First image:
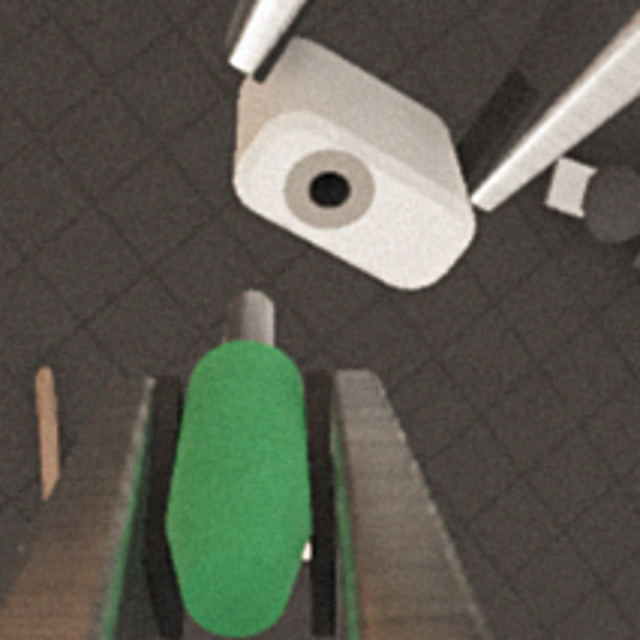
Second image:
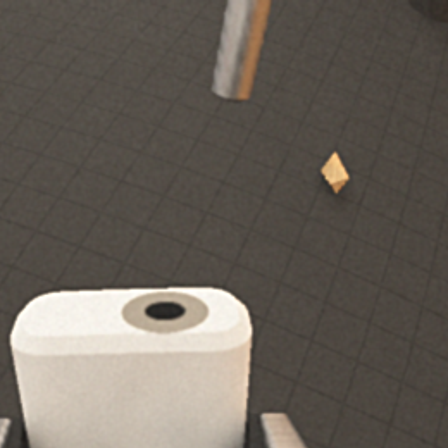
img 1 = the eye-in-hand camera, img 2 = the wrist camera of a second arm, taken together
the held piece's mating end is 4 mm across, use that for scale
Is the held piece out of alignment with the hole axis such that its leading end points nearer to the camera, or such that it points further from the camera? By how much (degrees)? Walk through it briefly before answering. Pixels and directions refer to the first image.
If it were straight, the held piece would be seen about 34° from end-on
It's seen about 20° from end-on
Its back end leans 34 - 20 = 14° nearer to the camera, so its leading end points further from the camera
=> 14 degrees further

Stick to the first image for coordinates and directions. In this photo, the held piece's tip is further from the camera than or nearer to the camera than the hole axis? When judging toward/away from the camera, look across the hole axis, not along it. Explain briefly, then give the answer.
The first image: leading end at [250, 310], hole at [329, 190]
The second image: leading end at [230, 96], hole at [165, 311]
Let g be the gap along the axis, d the offset away from the first image's camera, and s the offset to the right in the first image
s ≈ -7.8 mm
In the first image it looks 9.7 mm out along the axis: 0.47 g + 0.88 d + 0.06 s = 9.7
In the second image it looks 21.7 mm out along the axis: 0.88 g + 0.4 d - 0.26 s = 21.7
Solving: g = 22.6 mm, d = -0.5 mm
=> Nearer

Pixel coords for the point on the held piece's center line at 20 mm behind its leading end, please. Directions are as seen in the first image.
[245, 405]

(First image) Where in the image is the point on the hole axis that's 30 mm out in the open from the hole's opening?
[344, 364]

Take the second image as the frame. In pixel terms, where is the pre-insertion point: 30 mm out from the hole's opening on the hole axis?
[159, 27]

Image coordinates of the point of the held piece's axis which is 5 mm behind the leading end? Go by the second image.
[239, 51]

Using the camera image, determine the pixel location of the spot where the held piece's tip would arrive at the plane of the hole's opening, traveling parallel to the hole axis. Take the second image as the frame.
[225, 294]

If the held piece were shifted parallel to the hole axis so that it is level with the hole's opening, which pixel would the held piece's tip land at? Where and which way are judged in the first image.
[253, 187]

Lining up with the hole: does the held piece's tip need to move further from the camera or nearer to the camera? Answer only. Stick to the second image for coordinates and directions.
Nearer

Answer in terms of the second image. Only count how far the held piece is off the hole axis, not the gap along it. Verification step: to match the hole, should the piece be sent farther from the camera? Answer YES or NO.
NO

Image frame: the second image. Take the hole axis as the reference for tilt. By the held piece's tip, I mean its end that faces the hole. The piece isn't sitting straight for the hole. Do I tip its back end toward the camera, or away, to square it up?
Away
